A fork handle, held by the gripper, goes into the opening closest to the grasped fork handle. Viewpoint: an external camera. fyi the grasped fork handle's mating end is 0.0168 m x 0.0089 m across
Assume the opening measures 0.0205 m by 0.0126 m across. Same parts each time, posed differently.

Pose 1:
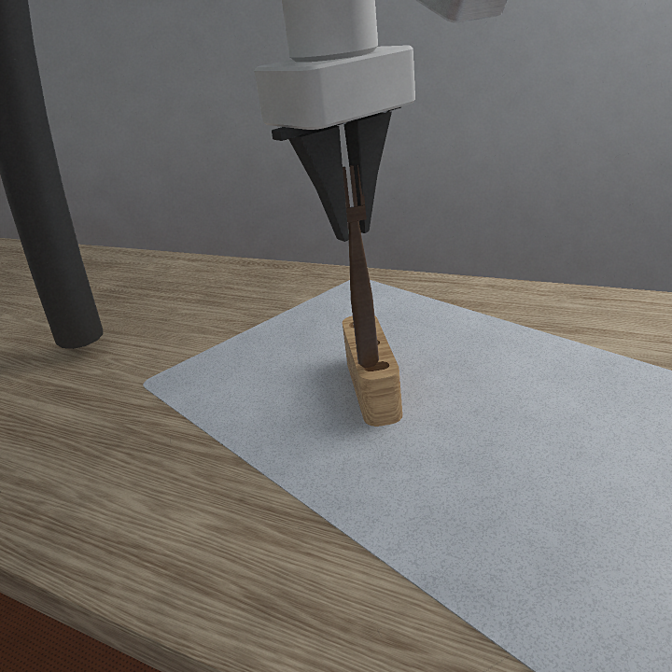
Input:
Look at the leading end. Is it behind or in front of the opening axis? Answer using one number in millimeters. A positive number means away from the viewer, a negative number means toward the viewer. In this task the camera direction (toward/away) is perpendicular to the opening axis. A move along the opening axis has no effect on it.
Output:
-0.8
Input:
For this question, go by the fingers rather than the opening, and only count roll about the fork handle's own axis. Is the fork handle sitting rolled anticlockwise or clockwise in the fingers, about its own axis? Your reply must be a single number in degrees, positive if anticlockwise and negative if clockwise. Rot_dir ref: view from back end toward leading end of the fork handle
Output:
-27
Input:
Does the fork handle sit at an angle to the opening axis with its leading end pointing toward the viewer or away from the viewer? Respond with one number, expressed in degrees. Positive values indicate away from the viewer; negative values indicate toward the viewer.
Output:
-2
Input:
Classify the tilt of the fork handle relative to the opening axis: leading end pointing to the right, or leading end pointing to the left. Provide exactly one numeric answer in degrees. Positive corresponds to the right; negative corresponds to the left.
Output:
0
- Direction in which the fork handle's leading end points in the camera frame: [0.12, 0.89, 0.44]
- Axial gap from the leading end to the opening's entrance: 1.9 mm

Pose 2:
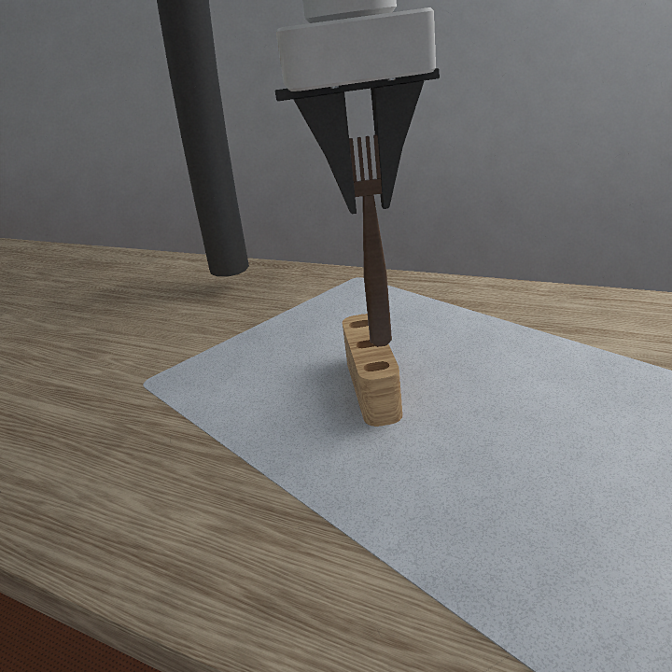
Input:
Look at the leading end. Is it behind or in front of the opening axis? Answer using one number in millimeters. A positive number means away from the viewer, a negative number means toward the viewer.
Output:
-3.4
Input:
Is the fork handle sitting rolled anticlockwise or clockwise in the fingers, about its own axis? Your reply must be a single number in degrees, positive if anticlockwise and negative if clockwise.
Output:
-3
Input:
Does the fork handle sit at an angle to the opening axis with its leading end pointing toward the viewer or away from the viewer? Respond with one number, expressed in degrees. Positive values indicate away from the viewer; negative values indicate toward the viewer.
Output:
0
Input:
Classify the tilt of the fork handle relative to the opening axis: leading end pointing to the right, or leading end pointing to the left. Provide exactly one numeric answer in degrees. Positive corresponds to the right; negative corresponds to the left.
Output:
0
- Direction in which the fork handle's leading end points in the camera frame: [0.11, 0.87, 0.47]
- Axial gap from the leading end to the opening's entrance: 20.9 mm

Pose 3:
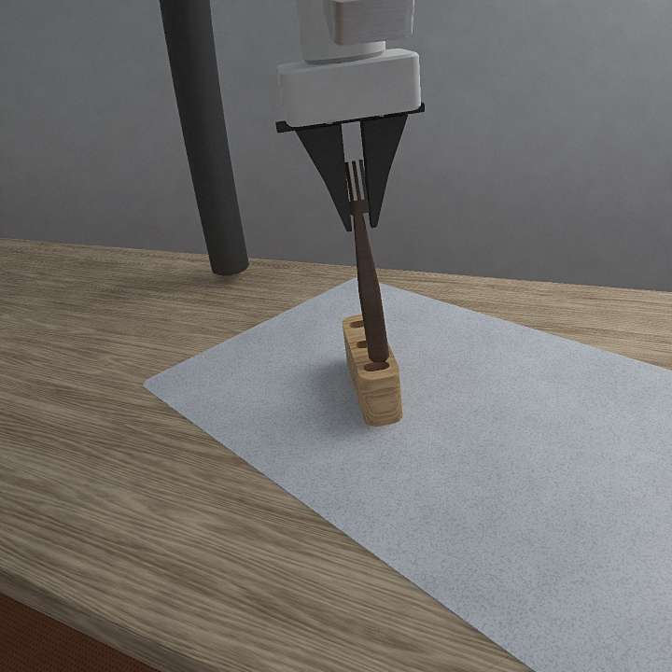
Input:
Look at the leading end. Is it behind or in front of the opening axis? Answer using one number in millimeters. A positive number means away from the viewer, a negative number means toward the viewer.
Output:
5.3
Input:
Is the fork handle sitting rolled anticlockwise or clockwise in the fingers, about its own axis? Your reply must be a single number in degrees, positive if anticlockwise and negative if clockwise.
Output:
-20
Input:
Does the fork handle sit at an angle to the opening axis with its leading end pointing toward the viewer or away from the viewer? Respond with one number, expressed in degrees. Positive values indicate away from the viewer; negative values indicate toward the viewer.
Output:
-14
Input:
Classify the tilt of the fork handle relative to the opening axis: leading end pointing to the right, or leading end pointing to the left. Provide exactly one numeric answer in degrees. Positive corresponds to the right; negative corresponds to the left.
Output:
3
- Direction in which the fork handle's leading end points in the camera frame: [0.16, 0.95, 0.25]
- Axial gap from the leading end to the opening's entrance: 1.0 mm

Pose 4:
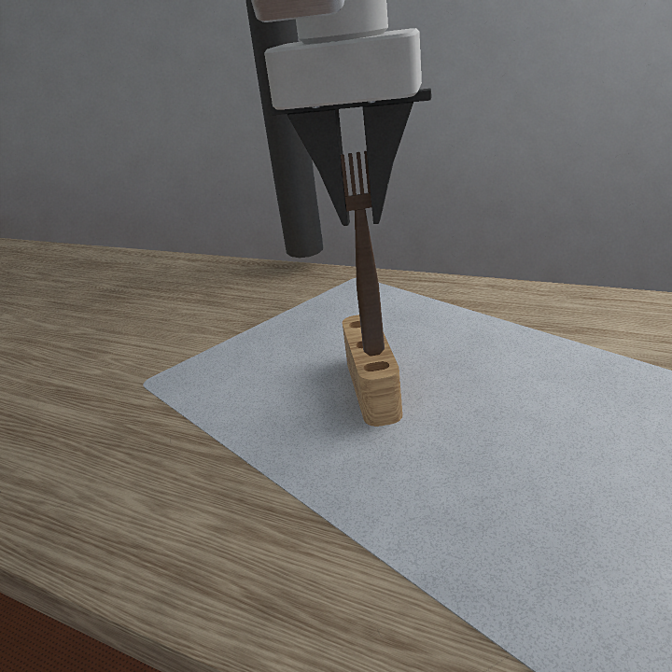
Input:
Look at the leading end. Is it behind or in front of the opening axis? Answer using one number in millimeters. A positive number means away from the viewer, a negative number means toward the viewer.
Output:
1.6
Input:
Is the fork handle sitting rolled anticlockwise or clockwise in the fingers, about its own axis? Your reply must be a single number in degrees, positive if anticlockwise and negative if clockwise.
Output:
18
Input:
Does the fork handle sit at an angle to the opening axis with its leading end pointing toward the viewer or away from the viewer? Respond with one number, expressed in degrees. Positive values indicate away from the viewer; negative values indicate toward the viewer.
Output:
0
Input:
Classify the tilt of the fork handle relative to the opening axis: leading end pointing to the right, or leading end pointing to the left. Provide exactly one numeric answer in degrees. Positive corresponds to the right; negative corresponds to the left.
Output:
0
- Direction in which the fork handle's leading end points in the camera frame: [0.12, 0.87, 0.48]
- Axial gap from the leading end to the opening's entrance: 10.7 mm

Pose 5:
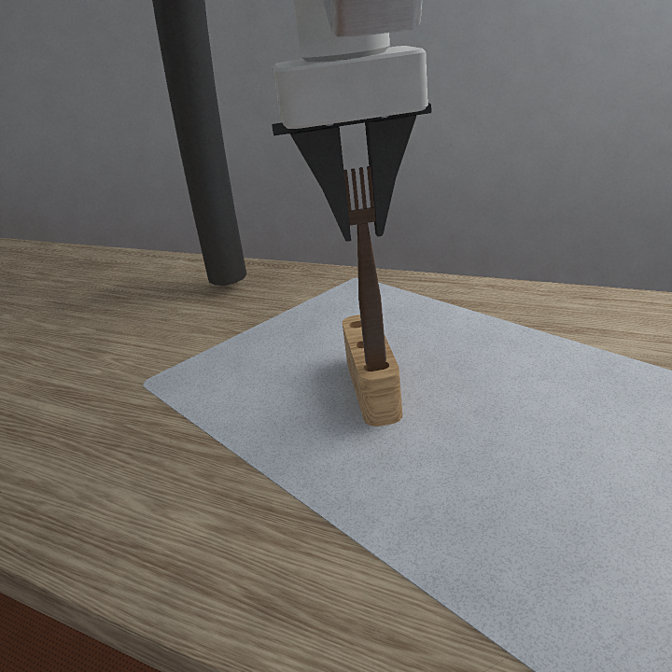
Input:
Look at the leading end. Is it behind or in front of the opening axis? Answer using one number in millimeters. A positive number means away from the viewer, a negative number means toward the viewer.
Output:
0.0
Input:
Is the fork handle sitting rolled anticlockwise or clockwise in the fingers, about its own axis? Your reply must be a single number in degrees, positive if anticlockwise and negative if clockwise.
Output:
0
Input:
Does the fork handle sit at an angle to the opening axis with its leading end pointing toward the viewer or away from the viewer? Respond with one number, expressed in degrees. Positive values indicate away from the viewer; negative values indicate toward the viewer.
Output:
0
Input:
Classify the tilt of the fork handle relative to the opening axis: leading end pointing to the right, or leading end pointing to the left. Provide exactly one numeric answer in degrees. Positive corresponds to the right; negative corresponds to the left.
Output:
0
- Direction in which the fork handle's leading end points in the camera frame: [0.12, 0.87, 0.47]
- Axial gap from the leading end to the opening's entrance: 0.9 mm

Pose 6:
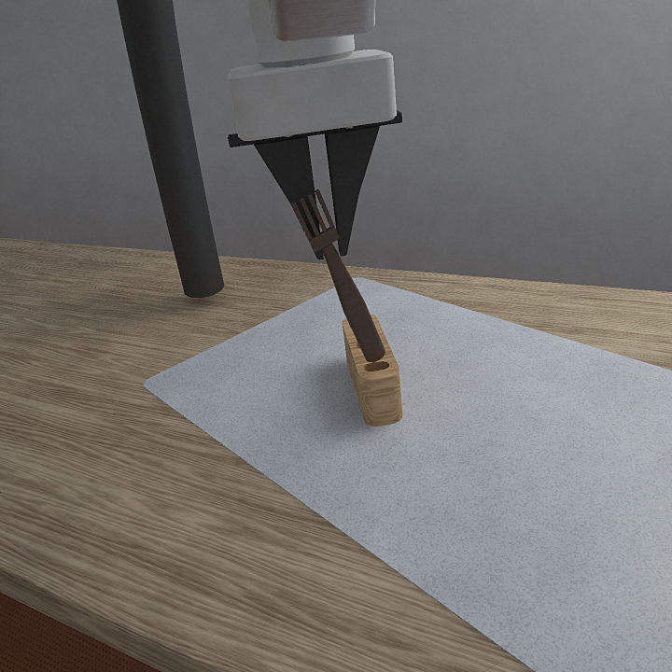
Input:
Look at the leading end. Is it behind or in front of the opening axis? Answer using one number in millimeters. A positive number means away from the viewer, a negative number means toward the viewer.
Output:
-4.7
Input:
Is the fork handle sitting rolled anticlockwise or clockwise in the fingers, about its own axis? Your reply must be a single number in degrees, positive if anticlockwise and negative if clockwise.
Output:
13
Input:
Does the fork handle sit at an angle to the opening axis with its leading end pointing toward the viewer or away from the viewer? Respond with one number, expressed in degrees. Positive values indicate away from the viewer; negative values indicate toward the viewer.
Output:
18
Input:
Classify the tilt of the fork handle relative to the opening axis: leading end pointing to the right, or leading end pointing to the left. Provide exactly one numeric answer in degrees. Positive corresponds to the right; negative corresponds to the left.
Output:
12
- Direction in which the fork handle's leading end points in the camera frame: [0.32, 0.65, 0.69]
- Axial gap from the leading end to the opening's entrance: 10.2 mm

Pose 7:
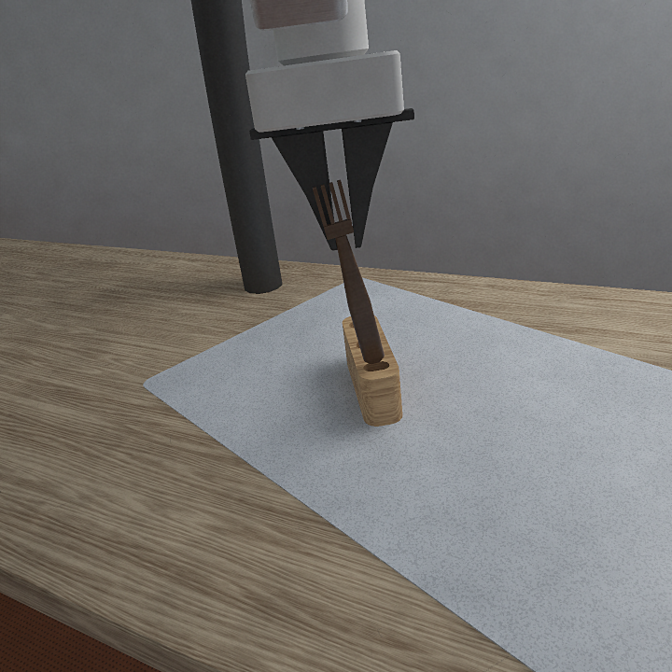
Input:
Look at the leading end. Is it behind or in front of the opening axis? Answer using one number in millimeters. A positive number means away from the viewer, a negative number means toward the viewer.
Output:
2.3
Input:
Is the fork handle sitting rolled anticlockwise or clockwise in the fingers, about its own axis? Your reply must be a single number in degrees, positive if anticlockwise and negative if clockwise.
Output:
8
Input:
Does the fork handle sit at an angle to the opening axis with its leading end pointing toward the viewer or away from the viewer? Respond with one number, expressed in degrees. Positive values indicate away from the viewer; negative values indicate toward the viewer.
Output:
11
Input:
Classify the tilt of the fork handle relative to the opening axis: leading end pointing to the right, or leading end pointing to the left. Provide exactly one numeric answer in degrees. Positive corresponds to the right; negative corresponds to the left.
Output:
7
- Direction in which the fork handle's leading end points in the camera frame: [0.24, 0.75, 0.62]
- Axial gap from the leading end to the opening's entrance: 3.6 mm

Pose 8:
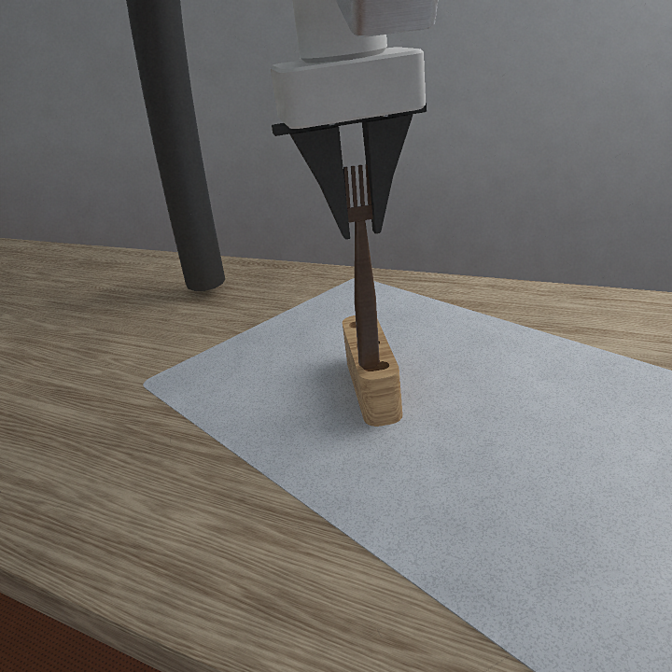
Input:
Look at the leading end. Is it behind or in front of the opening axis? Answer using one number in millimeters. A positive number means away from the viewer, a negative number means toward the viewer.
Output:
-1.4
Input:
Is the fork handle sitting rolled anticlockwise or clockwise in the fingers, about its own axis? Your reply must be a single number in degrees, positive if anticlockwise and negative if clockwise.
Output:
5
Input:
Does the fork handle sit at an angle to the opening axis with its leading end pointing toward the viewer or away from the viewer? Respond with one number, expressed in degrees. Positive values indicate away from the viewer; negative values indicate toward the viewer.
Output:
-5
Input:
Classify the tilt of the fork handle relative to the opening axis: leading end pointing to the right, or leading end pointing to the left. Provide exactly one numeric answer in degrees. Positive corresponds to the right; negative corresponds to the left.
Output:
-2
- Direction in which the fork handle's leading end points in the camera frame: [0.08, 0.91, 0.40]
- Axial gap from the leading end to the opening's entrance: 0.6 mm
